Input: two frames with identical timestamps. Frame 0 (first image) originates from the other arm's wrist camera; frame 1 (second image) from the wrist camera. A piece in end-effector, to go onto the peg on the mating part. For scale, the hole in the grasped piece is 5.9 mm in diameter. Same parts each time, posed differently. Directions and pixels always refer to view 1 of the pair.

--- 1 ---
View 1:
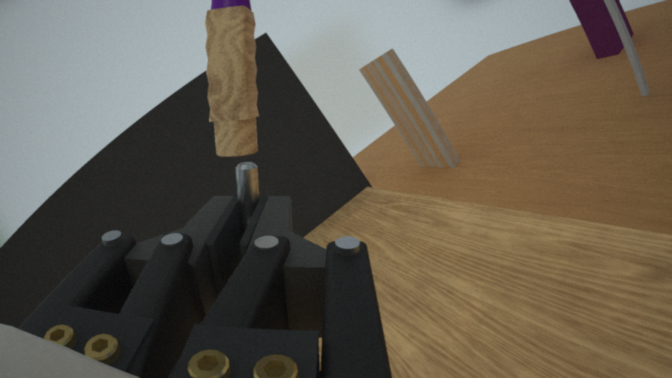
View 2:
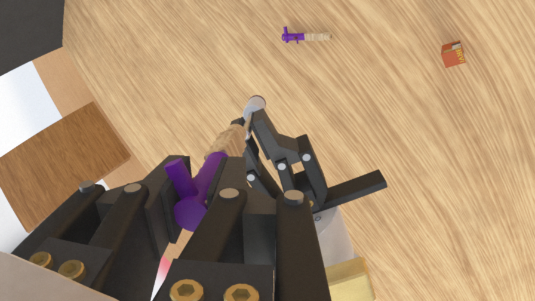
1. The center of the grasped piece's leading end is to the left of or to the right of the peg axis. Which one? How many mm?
Left, 2 mm

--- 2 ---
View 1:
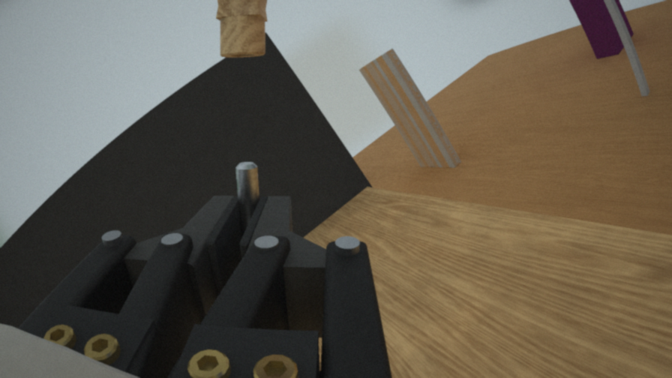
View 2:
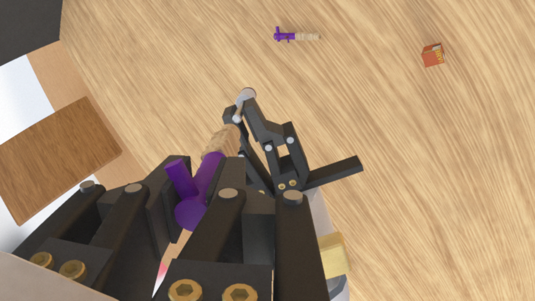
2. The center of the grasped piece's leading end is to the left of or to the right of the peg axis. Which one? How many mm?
0 mm

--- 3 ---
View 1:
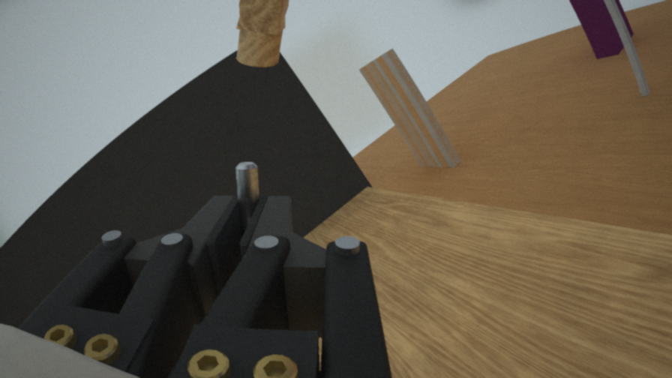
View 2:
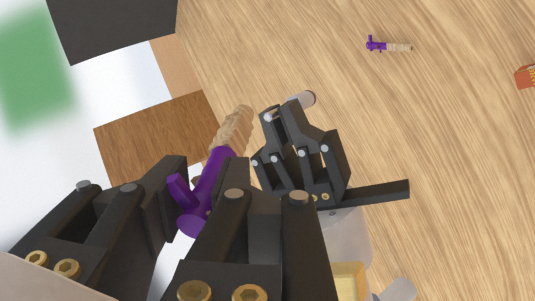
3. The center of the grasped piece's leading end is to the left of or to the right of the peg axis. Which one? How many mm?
Right, 4 mm

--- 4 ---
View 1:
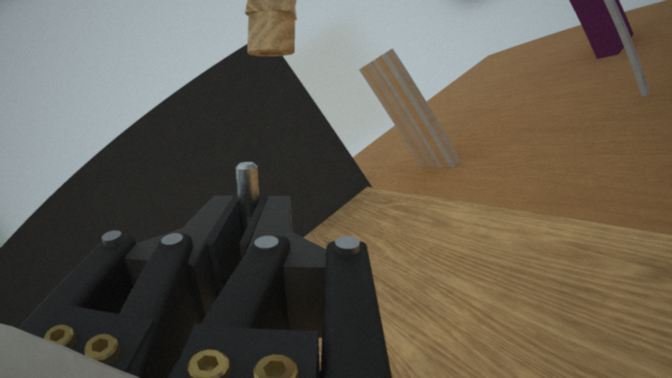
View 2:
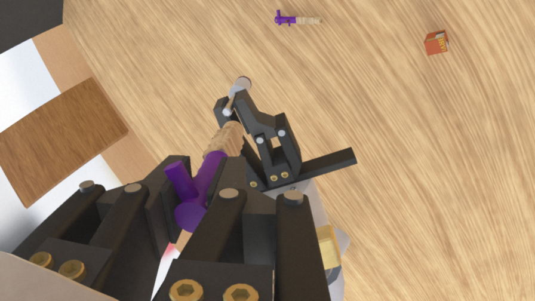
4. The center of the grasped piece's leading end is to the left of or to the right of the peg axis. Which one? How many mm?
Right, 7 mm
